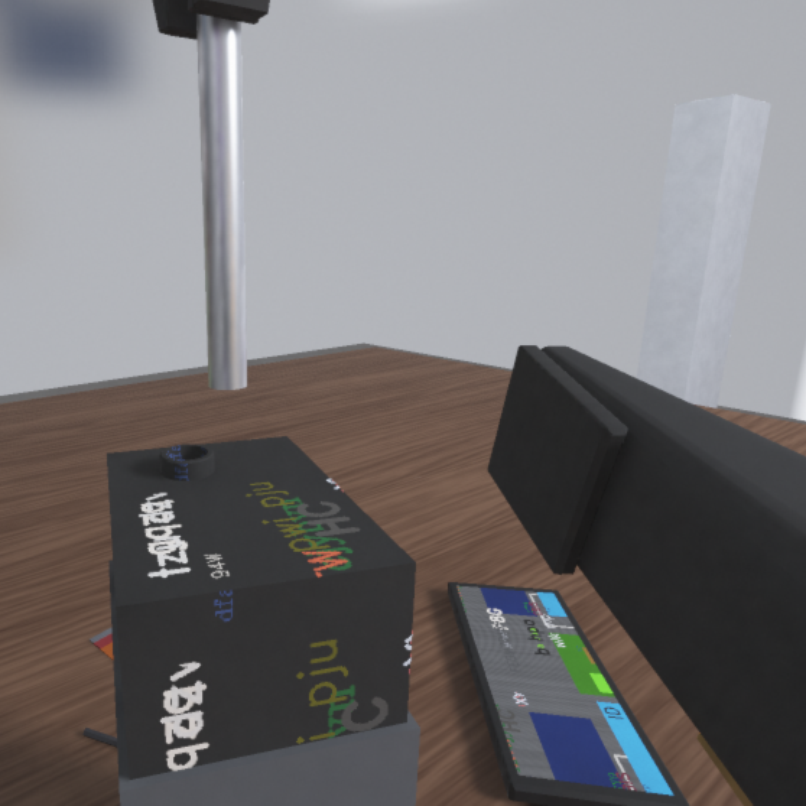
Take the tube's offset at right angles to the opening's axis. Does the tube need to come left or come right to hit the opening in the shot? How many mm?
Left, 10.3 mm
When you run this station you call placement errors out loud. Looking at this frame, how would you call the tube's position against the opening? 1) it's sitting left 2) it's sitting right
2
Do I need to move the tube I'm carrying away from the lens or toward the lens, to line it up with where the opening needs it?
I need to move it toward the lens.
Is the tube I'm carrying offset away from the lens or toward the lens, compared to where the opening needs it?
It's offset away from the lens.
